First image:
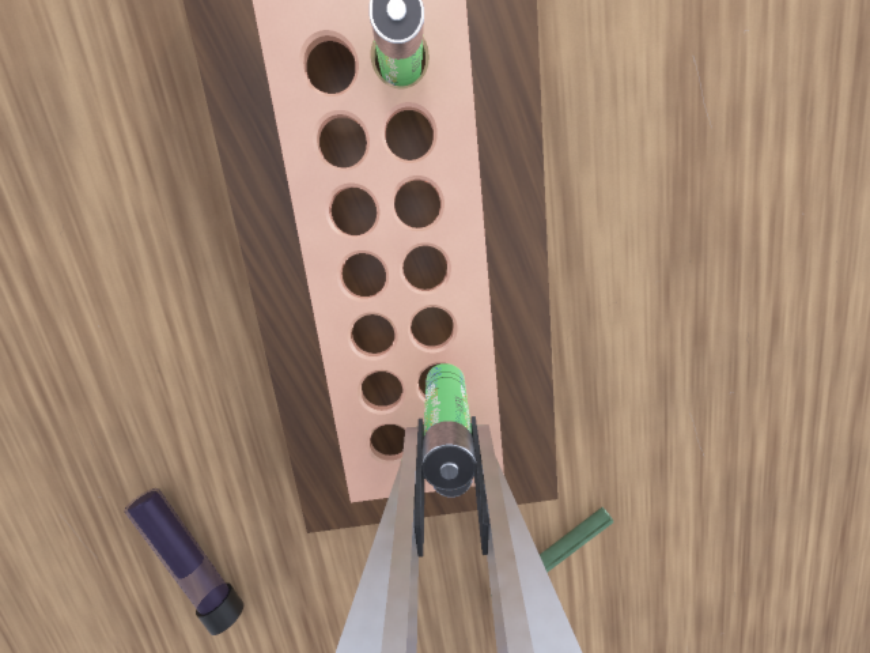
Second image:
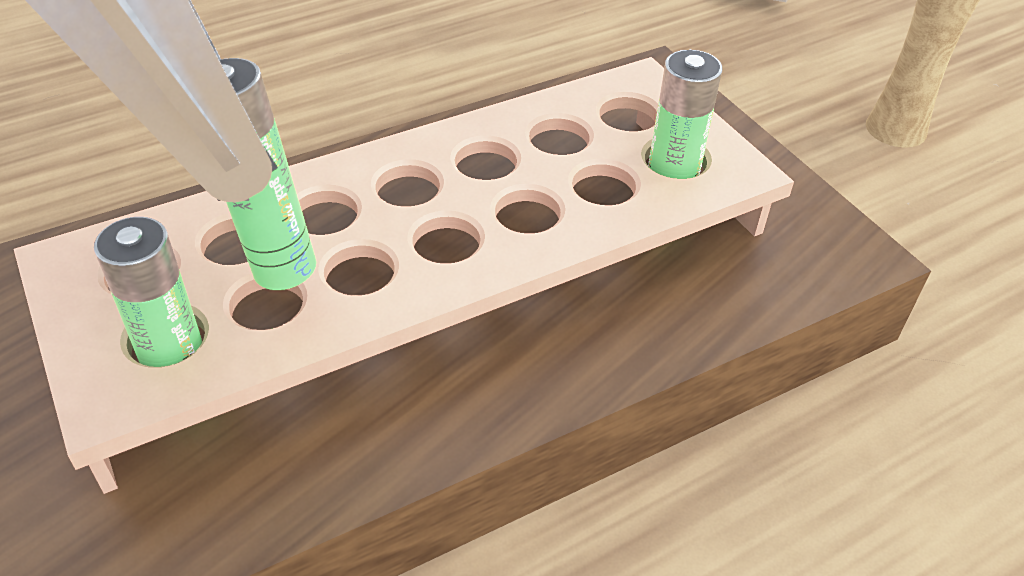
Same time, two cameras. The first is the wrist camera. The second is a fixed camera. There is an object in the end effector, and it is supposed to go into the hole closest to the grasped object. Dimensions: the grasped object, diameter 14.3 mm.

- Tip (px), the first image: (445, 380)
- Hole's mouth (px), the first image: (439, 384)
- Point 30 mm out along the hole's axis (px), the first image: (445, 420)
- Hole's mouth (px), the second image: (265, 299)
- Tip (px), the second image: (285, 268)
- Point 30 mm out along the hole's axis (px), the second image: (242, 201)
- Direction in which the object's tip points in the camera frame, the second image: [0.08, 0.71, 0.70]
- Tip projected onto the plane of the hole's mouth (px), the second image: (291, 297)
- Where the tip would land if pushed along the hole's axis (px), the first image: (443, 371)
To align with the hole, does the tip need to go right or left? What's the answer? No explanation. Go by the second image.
Left
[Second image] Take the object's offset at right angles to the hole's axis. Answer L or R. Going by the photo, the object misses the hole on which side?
R
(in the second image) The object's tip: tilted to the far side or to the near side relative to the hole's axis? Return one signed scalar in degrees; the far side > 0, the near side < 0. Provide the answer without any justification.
-3
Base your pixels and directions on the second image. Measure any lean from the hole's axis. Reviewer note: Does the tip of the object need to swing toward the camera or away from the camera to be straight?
The tip needs to swing 3° away from the camera.
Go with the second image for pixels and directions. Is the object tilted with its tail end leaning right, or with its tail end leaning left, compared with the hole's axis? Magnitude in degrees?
Left, 5 degrees
